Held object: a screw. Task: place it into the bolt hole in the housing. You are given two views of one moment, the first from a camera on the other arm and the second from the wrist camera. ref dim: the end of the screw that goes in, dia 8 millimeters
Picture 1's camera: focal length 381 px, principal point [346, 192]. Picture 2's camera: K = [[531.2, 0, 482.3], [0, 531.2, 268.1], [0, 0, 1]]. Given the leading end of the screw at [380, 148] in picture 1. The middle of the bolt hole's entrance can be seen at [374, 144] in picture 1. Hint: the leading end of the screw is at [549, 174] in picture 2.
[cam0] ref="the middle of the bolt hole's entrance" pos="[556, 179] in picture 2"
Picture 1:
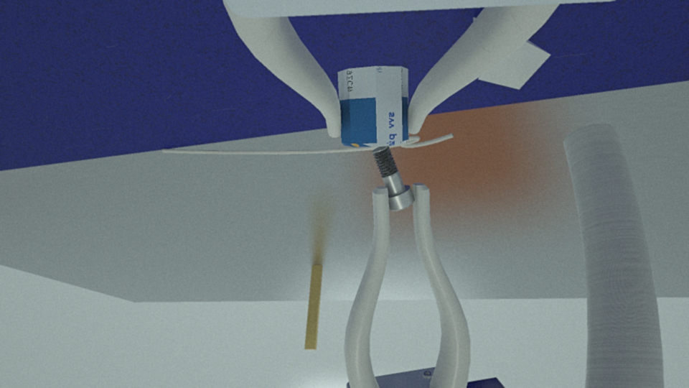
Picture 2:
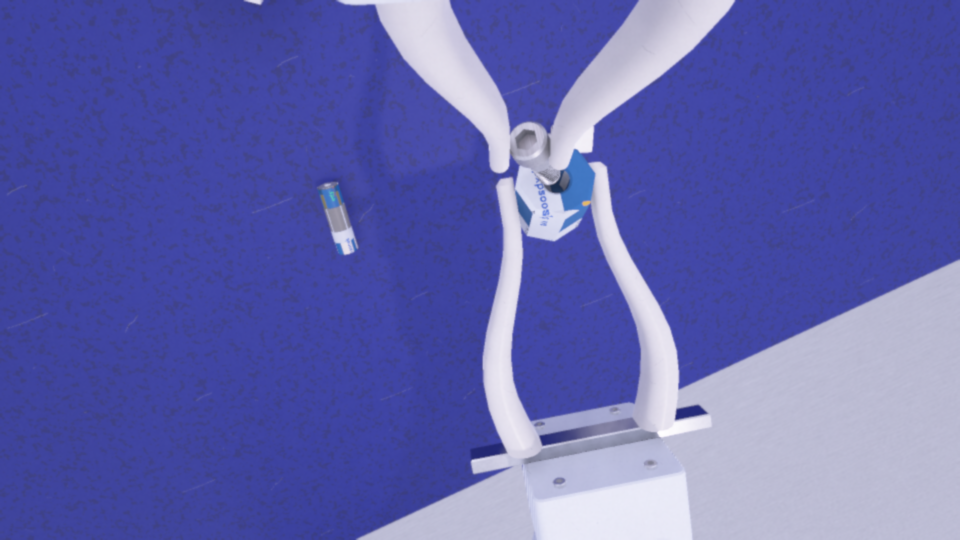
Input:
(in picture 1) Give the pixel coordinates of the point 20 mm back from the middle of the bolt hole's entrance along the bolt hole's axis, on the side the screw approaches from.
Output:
[376, 190]
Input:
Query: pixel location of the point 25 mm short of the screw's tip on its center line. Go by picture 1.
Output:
[400, 199]
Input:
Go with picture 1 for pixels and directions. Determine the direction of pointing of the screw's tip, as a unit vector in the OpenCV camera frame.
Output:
[-0.38, -0.89, -0.26]
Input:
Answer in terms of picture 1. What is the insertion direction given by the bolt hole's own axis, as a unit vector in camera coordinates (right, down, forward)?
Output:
[-0.04, -0.98, -0.20]
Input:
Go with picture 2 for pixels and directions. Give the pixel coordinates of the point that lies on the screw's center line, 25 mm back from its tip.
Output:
[528, 143]
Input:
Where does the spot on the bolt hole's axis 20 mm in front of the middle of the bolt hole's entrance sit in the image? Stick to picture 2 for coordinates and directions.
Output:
[564, 155]
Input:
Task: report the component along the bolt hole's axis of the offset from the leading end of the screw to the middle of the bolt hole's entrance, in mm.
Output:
1.8 mm
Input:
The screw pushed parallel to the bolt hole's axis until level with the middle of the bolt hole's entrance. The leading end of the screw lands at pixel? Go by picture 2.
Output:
[548, 176]
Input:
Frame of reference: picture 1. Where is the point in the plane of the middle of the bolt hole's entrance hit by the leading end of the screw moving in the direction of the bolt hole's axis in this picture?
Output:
[379, 143]
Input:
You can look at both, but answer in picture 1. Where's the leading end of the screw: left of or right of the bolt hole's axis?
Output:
right
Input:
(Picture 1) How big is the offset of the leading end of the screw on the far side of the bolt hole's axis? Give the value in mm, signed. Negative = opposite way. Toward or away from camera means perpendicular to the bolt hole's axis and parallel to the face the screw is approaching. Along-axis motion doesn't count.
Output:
+1.8
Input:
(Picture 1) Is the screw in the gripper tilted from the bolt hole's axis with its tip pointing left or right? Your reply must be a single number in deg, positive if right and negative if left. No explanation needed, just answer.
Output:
-20
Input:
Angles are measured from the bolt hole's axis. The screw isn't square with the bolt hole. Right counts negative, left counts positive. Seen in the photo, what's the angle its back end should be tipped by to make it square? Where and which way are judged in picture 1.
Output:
20°
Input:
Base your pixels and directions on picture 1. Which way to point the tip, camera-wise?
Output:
Away from the camera.
